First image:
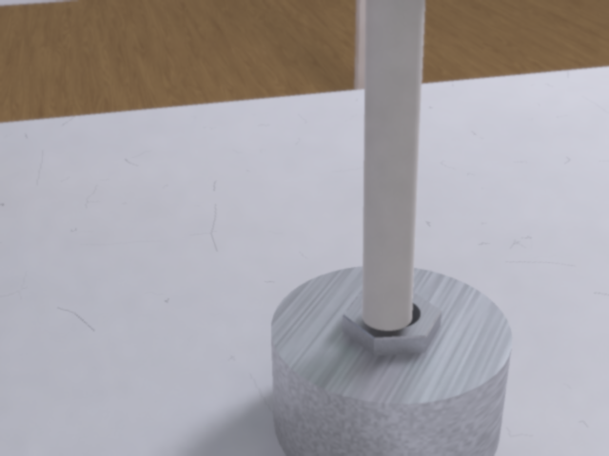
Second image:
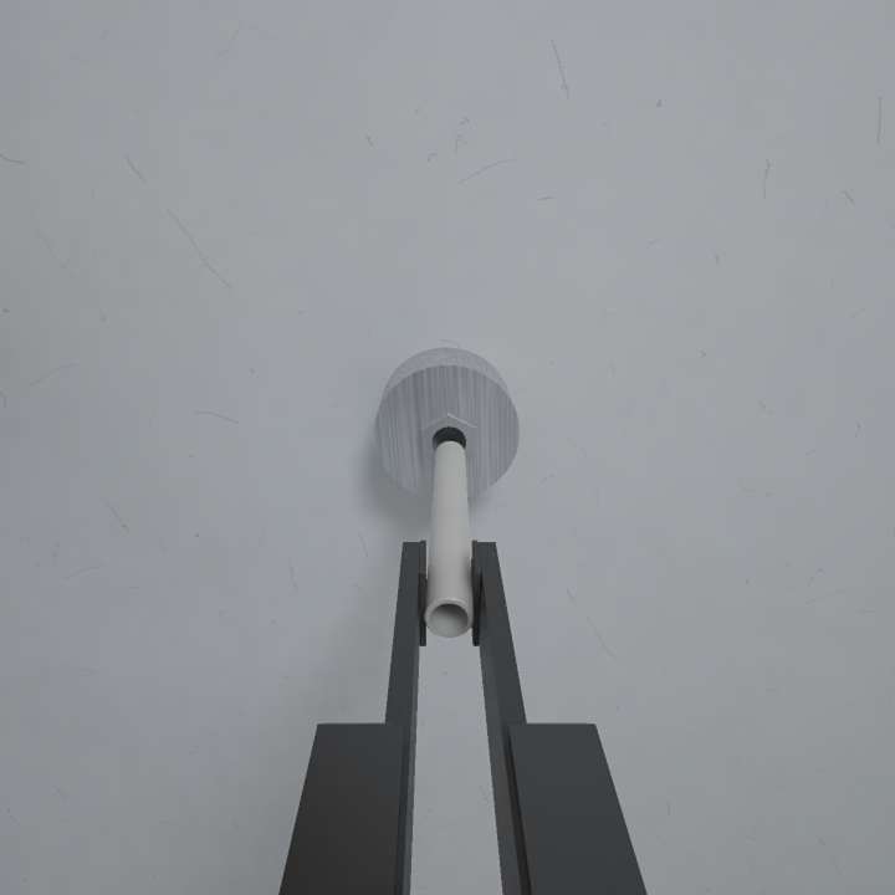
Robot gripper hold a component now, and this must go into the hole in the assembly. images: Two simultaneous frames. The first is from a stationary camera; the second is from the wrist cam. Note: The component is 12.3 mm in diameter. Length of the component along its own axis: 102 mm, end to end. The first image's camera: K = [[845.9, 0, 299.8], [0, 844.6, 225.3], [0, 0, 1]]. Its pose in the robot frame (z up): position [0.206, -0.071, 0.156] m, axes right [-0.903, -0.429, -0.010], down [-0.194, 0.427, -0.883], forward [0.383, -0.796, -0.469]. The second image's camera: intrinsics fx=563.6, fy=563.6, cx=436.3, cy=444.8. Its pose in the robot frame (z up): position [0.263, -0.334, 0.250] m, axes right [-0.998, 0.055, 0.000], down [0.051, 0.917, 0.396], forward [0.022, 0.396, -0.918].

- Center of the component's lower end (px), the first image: (386, 316)
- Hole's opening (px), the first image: (392, 312)
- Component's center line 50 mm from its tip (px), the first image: (391, 126)
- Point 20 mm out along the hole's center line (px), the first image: (395, 243)
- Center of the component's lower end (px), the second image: (450, 454)
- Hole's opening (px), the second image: (449, 442)
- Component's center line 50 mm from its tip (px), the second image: (449, 514)
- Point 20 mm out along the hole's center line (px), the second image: (450, 463)
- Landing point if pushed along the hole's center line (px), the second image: (450, 453)
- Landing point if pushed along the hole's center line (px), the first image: (386, 322)
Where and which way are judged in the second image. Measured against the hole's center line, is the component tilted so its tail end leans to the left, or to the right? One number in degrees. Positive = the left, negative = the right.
1
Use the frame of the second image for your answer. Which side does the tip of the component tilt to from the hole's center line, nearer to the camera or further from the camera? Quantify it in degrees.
Further, 1°
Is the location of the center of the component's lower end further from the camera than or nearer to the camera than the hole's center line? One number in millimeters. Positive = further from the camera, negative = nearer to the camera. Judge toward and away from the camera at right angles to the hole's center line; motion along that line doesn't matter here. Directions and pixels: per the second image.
4.8
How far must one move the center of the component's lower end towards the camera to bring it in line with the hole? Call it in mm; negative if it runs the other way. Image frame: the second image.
4.8
